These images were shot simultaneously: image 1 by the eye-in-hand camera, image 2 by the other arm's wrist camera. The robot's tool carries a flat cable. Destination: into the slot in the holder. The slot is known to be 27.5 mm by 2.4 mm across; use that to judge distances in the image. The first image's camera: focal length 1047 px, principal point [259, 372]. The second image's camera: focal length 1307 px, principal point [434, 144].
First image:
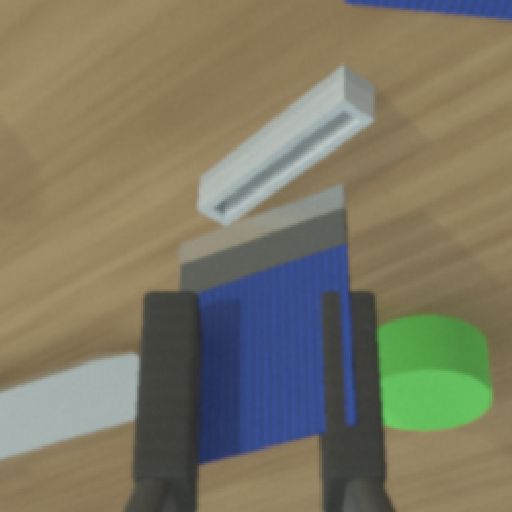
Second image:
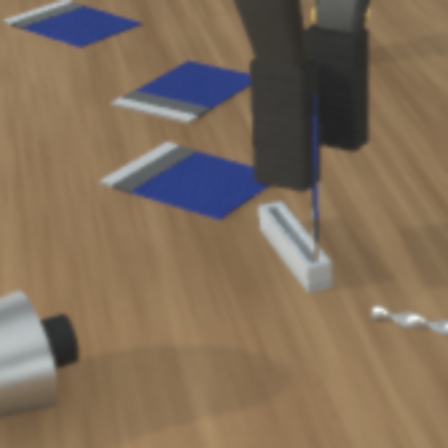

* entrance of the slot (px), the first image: [280, 168]
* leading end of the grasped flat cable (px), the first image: [260, 216]
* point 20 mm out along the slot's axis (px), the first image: [275, 287]
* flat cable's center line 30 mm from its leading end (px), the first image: [260, 400]
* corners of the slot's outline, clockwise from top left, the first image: [212, 210], [343, 111], [357, 120], [224, 217]
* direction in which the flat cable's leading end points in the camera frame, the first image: [0.00, -0.86, 0.51]
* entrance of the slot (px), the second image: [293, 233]
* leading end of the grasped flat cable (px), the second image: [315, 231]
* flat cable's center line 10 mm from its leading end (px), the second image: [314, 190]
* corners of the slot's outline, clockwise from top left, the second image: [267, 207], [277, 205], [322, 260], [311, 262]
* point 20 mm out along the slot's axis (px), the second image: [291, 152]
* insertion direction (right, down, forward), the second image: [-0.02, 0.90, 0.43]
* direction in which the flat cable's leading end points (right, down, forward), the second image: [-0.02, 0.92, 0.39]
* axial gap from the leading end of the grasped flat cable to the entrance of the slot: 3.2 mm
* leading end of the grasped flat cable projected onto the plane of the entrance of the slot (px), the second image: [315, 244]
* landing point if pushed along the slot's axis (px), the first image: [261, 198]
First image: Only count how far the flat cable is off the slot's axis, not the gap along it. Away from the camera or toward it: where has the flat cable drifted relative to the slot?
Away from it
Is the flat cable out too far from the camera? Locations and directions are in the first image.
Yes
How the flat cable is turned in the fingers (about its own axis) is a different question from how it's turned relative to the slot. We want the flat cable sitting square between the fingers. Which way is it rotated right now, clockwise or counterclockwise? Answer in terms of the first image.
Right now it's rotated counterclockwise, by 29.6°.
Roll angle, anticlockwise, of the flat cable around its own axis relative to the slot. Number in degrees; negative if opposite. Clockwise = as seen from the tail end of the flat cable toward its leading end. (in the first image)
-20.0
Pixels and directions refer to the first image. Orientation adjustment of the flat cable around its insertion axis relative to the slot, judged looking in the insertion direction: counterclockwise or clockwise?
counterclockwise
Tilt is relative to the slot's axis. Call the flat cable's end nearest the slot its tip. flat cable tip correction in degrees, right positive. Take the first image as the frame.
2.2
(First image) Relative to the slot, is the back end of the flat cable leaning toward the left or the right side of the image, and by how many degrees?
Toward the right side, 2.2 degrees
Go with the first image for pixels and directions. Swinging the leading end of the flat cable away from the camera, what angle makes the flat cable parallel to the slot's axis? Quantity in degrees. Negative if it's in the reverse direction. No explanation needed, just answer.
-1.1
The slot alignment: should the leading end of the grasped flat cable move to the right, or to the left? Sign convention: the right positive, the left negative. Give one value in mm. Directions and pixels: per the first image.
2.5
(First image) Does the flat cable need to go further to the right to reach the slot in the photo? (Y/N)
Y
